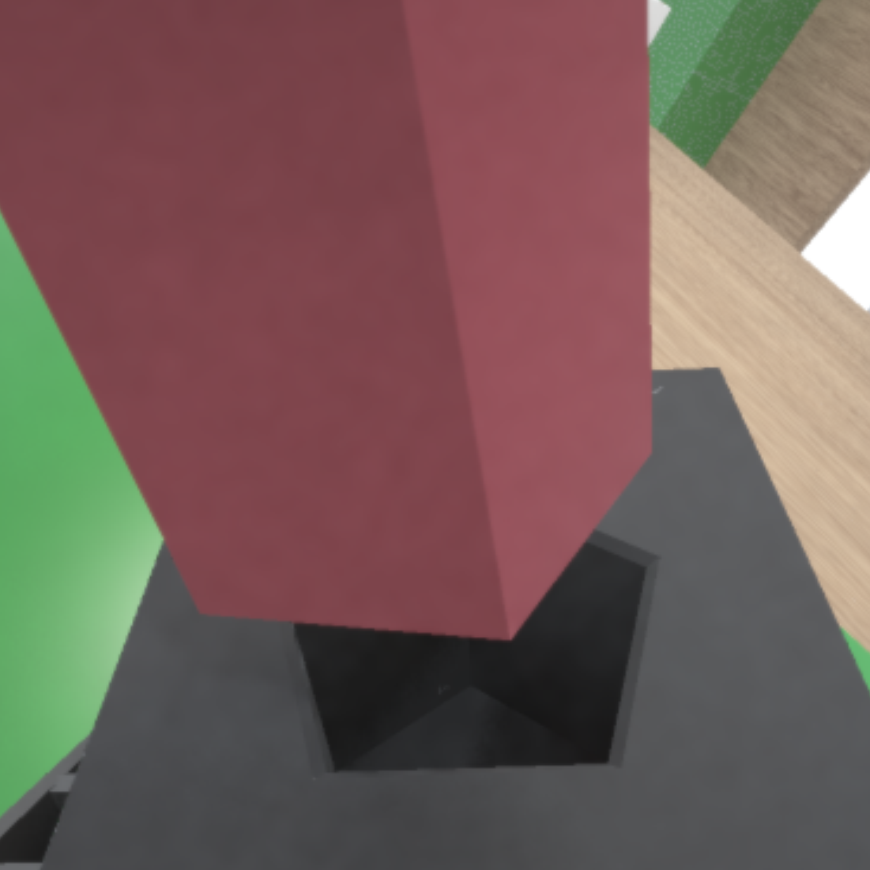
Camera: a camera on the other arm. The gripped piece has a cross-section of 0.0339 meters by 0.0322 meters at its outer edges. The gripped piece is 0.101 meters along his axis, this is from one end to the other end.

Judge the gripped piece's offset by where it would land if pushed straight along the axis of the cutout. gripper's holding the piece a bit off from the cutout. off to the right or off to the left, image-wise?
to the left

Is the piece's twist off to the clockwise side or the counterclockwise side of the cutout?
clockwise

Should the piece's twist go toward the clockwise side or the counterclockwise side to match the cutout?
counterclockwise

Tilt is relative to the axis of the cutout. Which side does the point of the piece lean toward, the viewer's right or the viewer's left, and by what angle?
The viewer's right, 6°

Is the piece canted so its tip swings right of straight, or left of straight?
Right

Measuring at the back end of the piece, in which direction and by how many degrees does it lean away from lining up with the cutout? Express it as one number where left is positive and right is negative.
+6°

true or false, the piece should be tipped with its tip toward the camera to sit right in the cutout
false
